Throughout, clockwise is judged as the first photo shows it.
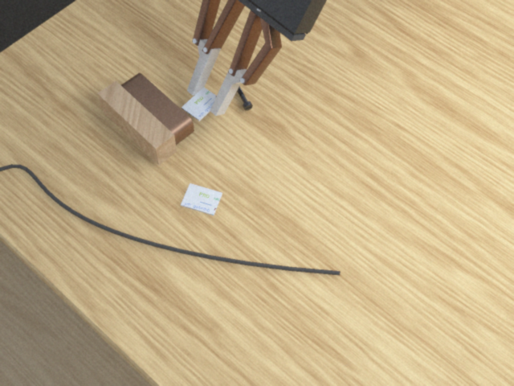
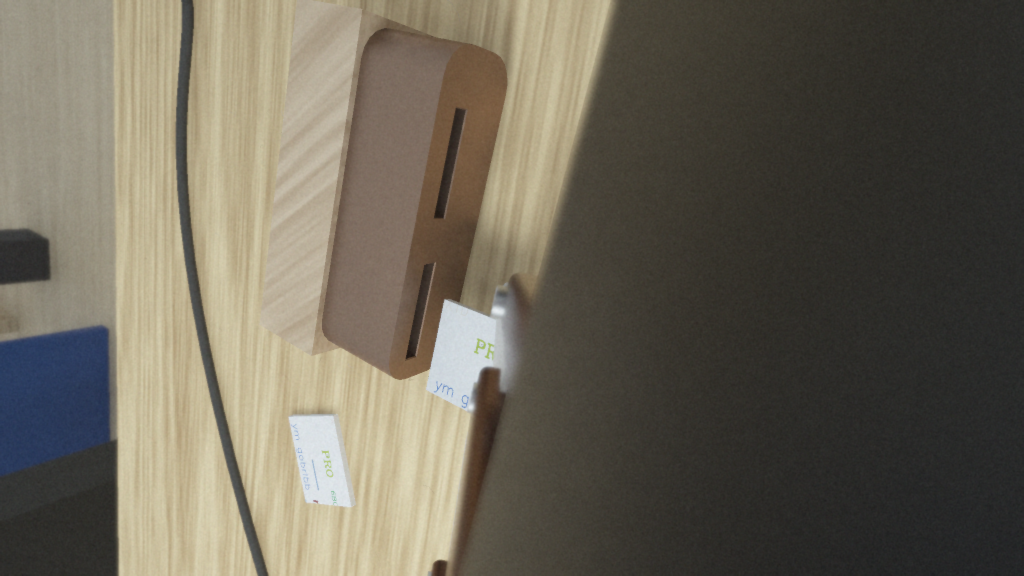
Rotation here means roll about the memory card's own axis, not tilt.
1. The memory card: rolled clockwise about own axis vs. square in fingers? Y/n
no
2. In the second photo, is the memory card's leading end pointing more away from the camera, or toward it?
away
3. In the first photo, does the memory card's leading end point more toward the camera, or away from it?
toward
